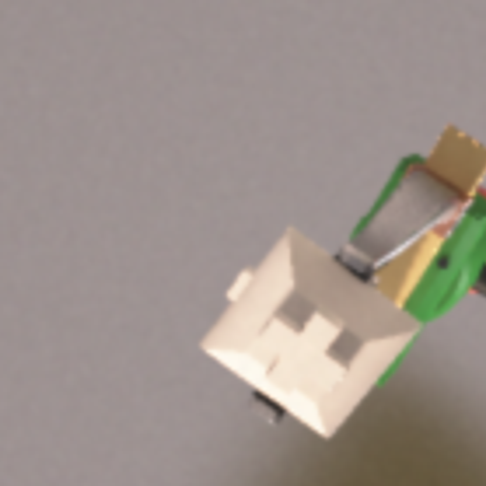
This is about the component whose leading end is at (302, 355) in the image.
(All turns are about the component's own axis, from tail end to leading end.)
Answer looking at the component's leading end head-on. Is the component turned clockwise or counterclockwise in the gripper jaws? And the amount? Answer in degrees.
7 deg clockwise
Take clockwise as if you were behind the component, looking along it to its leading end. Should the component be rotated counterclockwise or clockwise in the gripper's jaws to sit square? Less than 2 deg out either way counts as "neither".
clockwise
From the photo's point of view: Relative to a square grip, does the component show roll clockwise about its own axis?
yes
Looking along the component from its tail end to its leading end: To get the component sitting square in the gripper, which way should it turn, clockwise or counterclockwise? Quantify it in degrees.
7 deg clockwise
